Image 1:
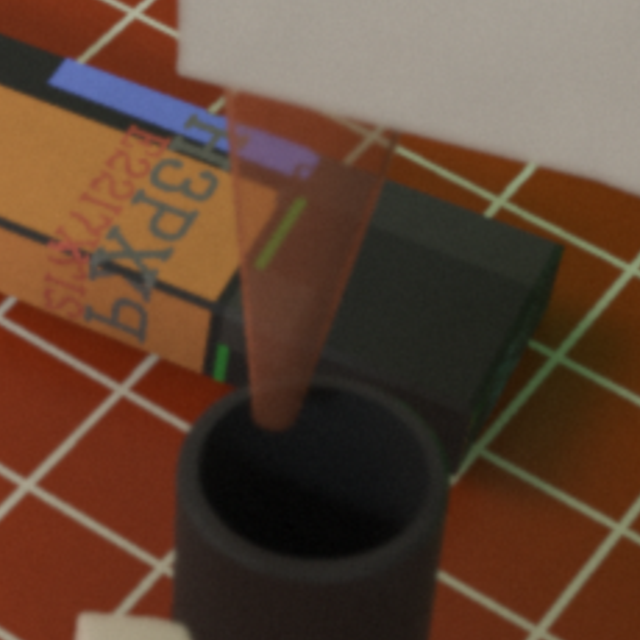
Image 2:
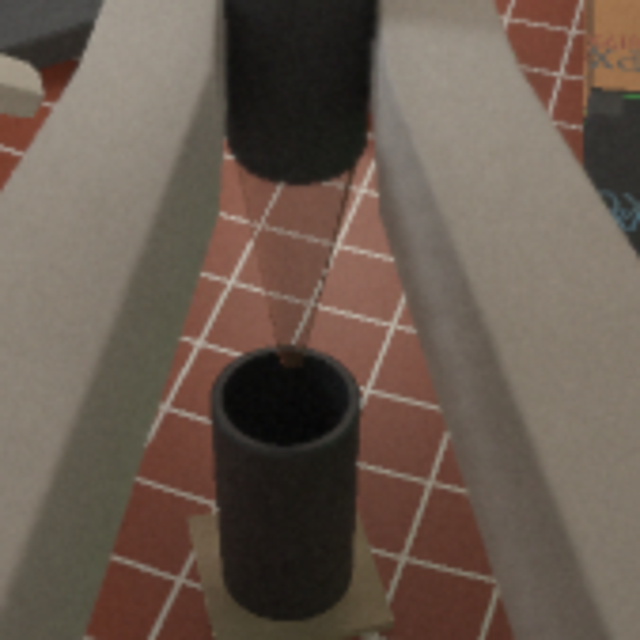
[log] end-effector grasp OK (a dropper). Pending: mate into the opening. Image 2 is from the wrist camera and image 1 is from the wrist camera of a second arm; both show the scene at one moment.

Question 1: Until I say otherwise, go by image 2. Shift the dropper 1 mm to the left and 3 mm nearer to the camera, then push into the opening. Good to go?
Not yet. Swing the dropper's rear end 2° further from the camera, pivoting on its tip. Then make that move, and push it straight in.

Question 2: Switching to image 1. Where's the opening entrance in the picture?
(313, 470)

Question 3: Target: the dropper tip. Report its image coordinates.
(274, 415)

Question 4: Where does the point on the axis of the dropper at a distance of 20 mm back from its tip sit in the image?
(307, 165)

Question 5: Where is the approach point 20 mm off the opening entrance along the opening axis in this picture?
(334, 230)

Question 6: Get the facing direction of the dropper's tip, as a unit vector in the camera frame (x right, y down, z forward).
[0.00, 0.68, 0.74]

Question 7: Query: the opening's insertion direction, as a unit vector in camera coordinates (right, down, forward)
[0.05, 0.67, 0.74]

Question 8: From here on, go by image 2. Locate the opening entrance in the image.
(285, 397)

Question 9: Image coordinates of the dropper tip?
(291, 359)

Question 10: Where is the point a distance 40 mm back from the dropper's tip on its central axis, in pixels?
(298, 85)

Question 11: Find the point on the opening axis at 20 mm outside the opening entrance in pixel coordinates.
(284, 273)

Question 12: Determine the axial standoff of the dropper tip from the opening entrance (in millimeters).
3 mm

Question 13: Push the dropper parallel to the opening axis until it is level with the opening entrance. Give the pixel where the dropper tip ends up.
(291, 379)

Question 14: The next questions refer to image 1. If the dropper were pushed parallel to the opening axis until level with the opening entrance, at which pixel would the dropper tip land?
(272, 453)
